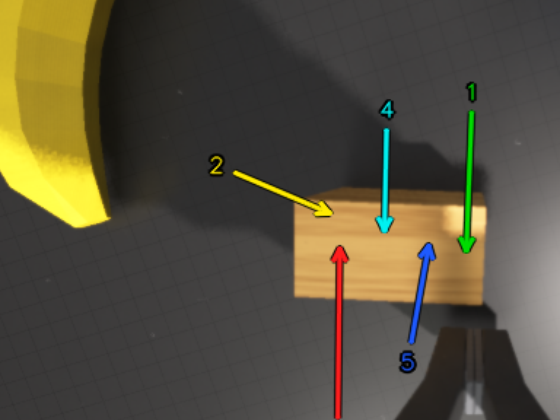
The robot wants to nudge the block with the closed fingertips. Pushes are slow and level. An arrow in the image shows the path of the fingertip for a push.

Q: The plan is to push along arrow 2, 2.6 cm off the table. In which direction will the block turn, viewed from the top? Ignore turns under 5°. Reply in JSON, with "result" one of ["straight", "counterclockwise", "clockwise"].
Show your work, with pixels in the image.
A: The push goes from [235, 172] to [329, 213].
In the image, it goes mostly right.
The center of mass is at [401, 237]. Projected to the push's height, it's at [396, 243].
The push's line passes through the center of mass.
Pushing right, through the center of mass, slides it with almost no turn.
Answer: {"result": "straight"}
